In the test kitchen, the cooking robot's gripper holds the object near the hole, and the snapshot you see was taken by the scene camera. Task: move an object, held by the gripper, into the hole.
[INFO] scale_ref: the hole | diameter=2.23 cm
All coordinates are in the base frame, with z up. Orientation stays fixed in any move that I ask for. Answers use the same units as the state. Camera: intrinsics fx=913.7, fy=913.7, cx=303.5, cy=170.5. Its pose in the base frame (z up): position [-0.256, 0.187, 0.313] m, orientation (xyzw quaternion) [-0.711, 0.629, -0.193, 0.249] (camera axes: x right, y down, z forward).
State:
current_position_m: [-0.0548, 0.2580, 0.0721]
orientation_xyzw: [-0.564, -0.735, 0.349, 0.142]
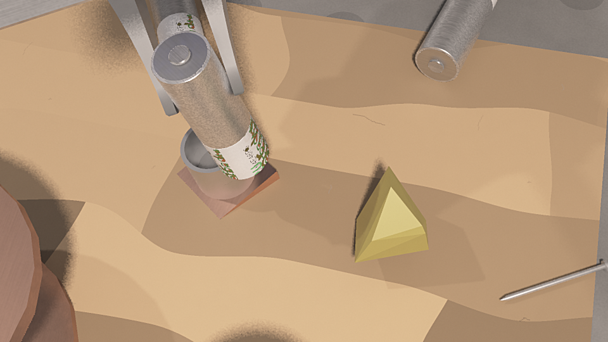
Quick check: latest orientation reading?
[-0.564, -0.735, 0.349, 0.142]
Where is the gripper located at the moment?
[-0.0548, 0.2580, 0.0721]
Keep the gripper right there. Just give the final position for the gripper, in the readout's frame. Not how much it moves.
[-0.0548, 0.2580, 0.0721]
